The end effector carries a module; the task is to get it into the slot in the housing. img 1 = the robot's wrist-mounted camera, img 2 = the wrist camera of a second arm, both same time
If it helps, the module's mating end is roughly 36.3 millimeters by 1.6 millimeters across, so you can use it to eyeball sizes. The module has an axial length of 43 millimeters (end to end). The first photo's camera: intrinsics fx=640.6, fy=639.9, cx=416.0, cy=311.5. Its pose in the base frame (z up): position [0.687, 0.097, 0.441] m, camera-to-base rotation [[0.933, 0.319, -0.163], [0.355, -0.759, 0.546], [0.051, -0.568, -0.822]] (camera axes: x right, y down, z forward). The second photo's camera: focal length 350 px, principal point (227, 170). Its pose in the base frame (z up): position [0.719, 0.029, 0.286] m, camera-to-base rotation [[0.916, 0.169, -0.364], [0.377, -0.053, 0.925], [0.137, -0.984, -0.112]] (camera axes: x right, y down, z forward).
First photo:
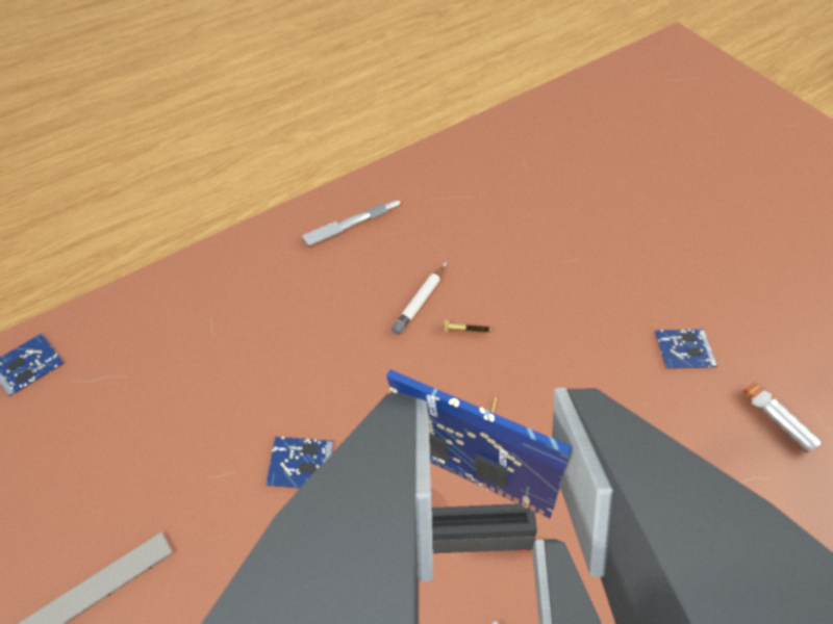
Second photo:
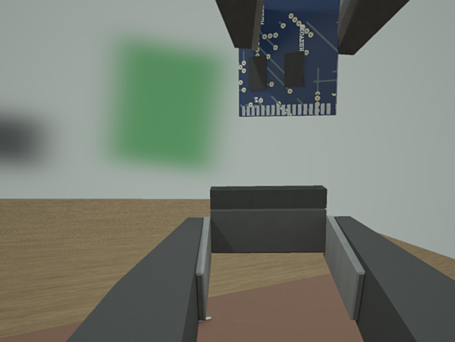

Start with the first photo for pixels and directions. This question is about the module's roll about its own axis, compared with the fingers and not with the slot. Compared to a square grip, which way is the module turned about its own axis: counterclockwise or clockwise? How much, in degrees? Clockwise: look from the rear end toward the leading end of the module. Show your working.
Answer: Across its leading end, its midline runs from (411, 450) to (551, 516)
Square in the fingers, that would run from (402, 485) to (556, 478)
So it's rolled about 28° clockwise
So: Clockwise, 28 degrees
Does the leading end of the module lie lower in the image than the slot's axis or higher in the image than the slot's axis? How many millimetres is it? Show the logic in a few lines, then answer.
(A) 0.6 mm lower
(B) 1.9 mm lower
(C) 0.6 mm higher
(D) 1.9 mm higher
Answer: Leading end at (478, 482), slot at (457, 519)
Gap along the axis ≈ 25.9 mm
Pushed straight in, it lands at (480, 512)
Its miss has a component of 7.0 px toward the top of the picture
Scale that way ≈ 3.75 px/mm
Offset = 7.0 / 3.75 = 1.9 mm
So: D
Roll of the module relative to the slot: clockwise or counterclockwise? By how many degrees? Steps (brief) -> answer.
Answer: Across its leading end, its midline runs from (411, 450) to (551, 516)
Matched to the slot, that would run from (402, 485) to (556, 478)
So it's rolled about 28° clockwise
So: Clockwise, 28 degrees
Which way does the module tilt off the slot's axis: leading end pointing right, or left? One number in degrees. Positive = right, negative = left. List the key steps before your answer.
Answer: Leading end at (478, 482)
30 mm back along its center line: (476, 434)
If it were straight, that would be at (476, 434)
The difference has a component of 0.0 px right
At about 5.07 px/mm, that's 0.0 / 5.07 = 0.0 mm
Its rear end leans asin(0.0 / 30) = 0° that way
So: 0
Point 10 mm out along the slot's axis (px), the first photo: (455, 509)
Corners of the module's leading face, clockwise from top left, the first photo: (412, 447), (552, 513), (550, 519), (409, 453)
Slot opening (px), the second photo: (267, 187)
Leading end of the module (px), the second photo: (284, 116)
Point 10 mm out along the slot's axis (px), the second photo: (267, 160)
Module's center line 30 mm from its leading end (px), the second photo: (285, 29)
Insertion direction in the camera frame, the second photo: [0.01, 0.99, 0.14]
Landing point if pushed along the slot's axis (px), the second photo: (283, 186)
